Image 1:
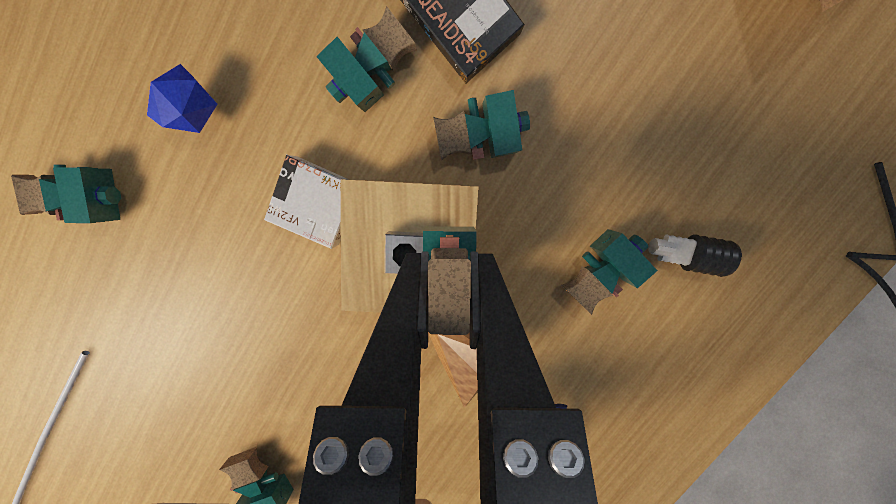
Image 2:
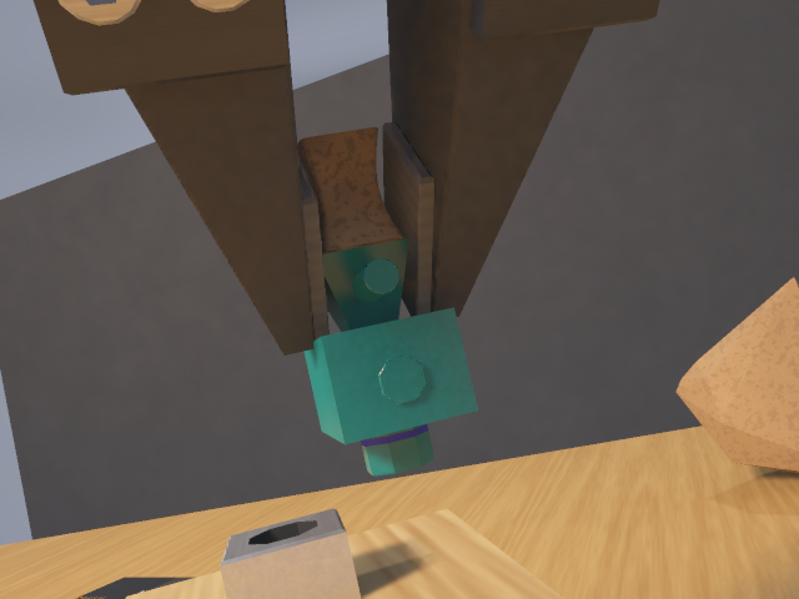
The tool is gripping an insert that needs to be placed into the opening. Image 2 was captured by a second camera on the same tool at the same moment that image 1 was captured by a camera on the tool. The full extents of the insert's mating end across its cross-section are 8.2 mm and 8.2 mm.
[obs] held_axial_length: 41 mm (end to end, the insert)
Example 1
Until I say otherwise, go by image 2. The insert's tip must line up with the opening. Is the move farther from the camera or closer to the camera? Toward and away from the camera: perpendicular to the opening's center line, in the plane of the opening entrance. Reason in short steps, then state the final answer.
Image 2: tip at [401, 466], opening at [283, 532]
Image 1: tip at [449, 260], opening at [404, 255]
Let g be the gap along the axis, d the offset away from image 2's camera, and s the offset to the right in image 2
s ≈ 16.0 mm
In image 2 it looks 3.9 mm out along the axis: 0.98 g + 0.19 d - 0.02 s = 3.9
In image 1 it looks -6.6 mm out along the axis: 0.23 g - 0.87 d - 0.44 s = -6.6
Solving: g = 4.2 mm, d = 0.6 mm
So: Closer
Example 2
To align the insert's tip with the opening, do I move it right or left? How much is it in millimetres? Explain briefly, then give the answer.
Tip at [401, 466], opening at [283, 532]
Gap along the axis ≈ 4.1 mm
Pushed straight in, it lands at [408, 498]
Its miss has a component of 129.7 px right
Scale that way ≈ 8.09 px/mm
Offset = 129.7 / 8.09 = 16.0 mm
So: 16.0 mm left
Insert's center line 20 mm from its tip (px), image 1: [449, 274]
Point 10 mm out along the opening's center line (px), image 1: [400, 261]
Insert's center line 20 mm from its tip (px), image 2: [366, 313]
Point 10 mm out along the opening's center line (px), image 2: [266, 452]
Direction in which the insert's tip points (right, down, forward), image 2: [0.22, 0.97, -0.07]
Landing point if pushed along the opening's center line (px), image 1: [449, 257]
